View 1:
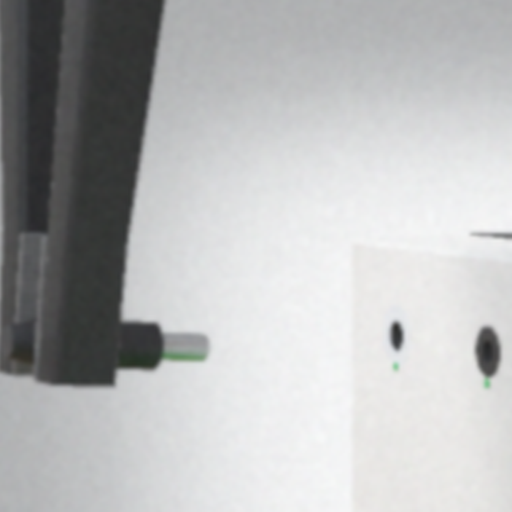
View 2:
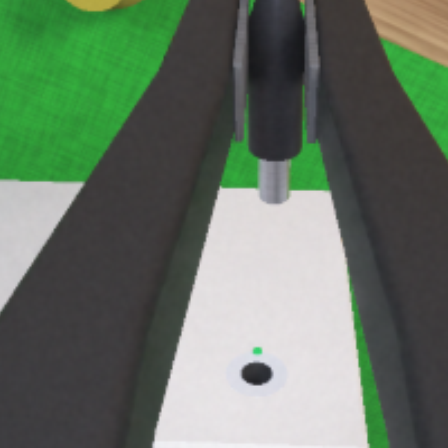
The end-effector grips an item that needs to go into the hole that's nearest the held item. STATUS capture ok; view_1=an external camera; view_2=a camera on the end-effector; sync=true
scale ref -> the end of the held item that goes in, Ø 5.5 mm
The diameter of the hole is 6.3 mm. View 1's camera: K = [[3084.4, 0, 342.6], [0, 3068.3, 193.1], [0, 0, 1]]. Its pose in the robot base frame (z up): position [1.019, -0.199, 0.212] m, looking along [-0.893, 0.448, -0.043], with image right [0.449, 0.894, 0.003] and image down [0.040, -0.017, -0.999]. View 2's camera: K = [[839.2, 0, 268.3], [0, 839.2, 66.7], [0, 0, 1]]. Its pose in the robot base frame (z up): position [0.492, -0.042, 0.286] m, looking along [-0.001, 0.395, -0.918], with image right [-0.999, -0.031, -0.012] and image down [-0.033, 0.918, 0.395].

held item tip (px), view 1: [206, 347]
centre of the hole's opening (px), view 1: [396, 335]
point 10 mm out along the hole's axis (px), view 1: [350, 337]
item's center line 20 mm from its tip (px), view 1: [109, 344]
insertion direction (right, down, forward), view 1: [0.89, -0.02, 0.45]
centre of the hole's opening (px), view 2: [256, 373]
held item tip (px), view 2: [274, 198]
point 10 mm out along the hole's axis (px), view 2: [258, 332]
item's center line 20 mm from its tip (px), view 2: [275, 100]
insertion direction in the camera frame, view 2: [-0.03, 0.92, 0.40]
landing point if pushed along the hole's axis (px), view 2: [267, 370]
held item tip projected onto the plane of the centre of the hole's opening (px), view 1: [391, 339]
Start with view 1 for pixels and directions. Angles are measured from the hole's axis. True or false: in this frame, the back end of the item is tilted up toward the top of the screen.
True
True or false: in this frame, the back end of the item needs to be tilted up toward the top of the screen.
False
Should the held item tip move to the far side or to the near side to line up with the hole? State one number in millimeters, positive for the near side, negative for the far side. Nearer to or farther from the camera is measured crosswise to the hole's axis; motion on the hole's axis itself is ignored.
2
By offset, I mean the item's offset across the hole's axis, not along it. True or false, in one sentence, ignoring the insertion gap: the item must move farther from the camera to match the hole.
False, it must not move farther from the camera.
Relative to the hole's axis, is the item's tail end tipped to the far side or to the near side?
near side
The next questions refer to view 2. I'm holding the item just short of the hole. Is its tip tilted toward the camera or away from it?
Away from the camera.
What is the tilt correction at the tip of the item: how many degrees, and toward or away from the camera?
4° toward the camera
